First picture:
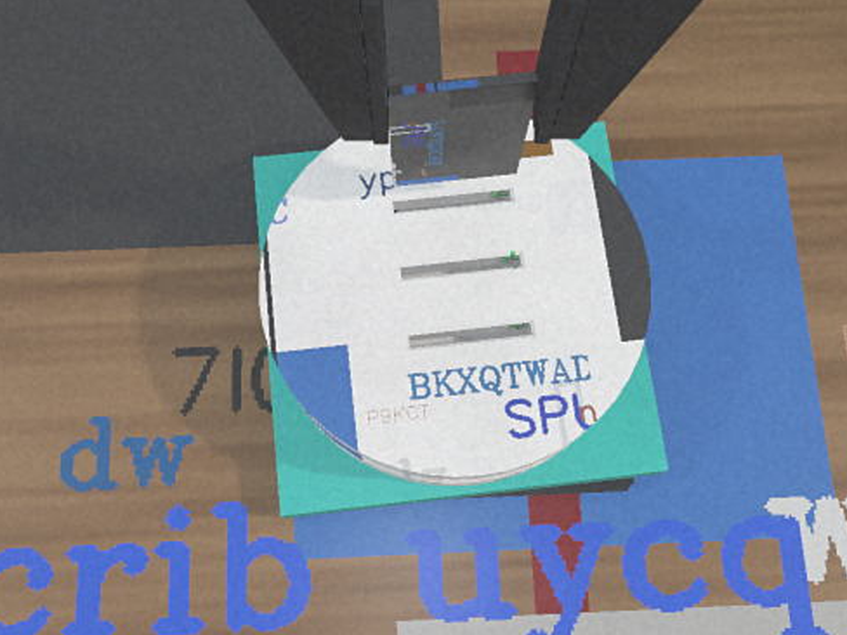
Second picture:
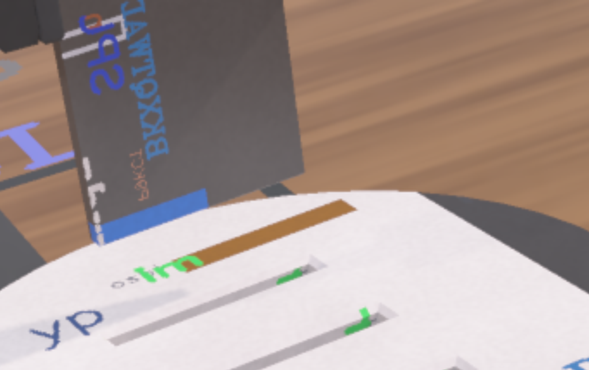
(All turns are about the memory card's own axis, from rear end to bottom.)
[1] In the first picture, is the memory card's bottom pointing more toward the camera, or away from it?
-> away

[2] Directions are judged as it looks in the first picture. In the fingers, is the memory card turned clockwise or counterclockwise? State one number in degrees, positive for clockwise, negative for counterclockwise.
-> -6

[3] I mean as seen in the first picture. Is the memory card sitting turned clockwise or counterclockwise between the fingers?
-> counterclockwise

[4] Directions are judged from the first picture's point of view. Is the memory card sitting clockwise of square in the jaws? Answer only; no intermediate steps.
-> no

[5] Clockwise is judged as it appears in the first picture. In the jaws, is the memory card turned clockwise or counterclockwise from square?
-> counterclockwise
